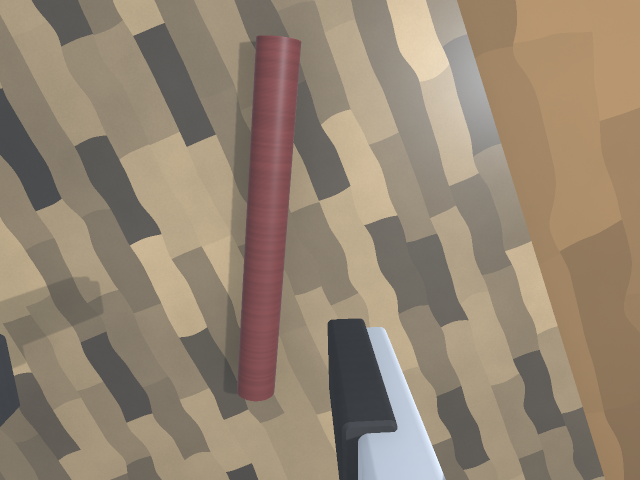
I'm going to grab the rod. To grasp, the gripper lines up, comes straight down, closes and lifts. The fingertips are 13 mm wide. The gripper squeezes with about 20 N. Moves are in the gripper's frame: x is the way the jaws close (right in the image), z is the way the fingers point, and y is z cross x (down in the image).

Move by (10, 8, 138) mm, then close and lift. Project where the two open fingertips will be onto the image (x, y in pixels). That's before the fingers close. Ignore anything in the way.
(202, 235) and (331, 230)

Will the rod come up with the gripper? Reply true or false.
true
